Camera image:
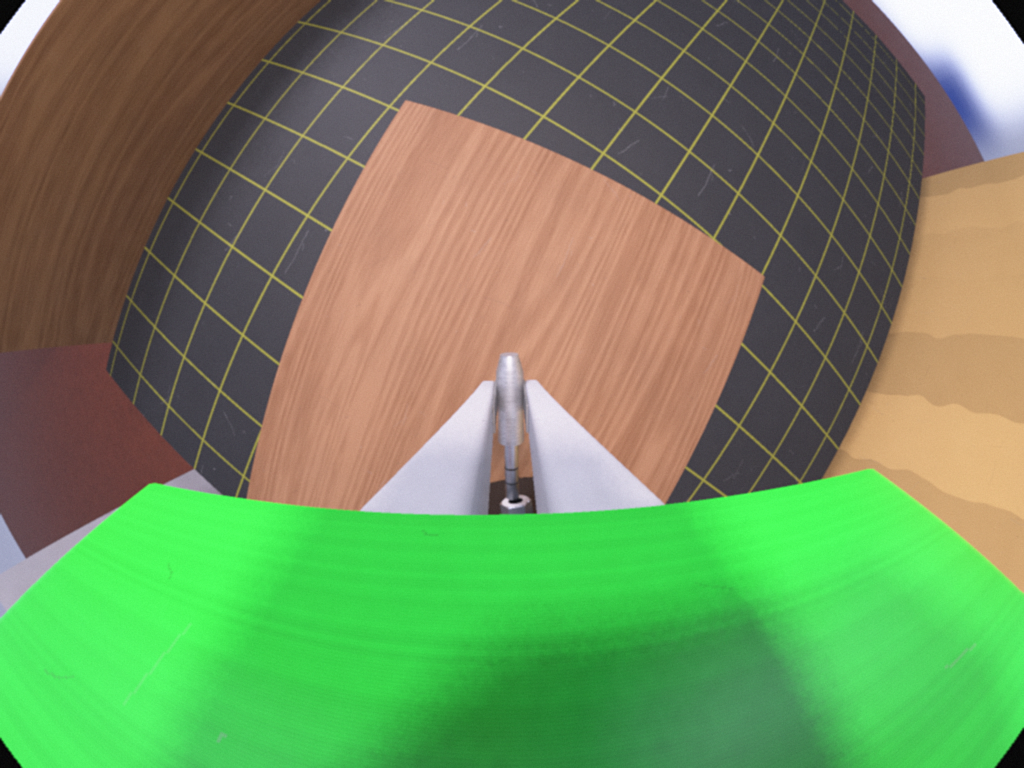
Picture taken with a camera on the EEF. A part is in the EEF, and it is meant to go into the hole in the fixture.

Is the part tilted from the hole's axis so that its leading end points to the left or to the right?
left

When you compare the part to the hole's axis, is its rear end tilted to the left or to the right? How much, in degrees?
6° right

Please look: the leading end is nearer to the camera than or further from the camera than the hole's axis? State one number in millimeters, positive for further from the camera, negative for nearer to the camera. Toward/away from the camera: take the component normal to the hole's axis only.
+3

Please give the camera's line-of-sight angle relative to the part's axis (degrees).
56

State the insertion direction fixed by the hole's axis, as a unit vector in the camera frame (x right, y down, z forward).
[0.14, 0.98, 0.13]

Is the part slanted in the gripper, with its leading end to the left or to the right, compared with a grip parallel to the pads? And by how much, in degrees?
0°

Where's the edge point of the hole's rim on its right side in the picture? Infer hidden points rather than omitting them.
(523, 499)

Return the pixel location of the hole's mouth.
(515, 500)

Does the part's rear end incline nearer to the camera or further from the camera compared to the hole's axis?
nearer

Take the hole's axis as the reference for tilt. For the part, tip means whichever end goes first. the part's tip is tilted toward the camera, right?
no

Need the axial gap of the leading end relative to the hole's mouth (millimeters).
1

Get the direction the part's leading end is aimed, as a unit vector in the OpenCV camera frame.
[0.02, 0.95, 0.30]

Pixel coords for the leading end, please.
(512, 497)

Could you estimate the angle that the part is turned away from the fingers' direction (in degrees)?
90

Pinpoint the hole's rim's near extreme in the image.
(516, 504)

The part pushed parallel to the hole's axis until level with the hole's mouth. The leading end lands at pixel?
(512, 498)
